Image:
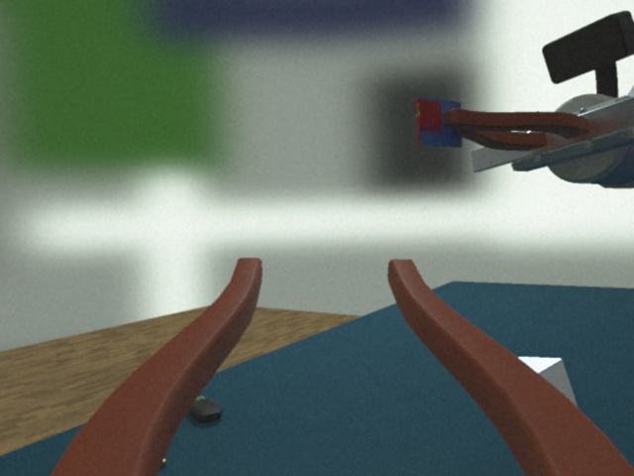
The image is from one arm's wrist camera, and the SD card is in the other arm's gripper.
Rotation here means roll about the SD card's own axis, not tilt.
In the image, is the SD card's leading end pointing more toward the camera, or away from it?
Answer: Toward

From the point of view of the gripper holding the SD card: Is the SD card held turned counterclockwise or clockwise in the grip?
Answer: Counterclockwise
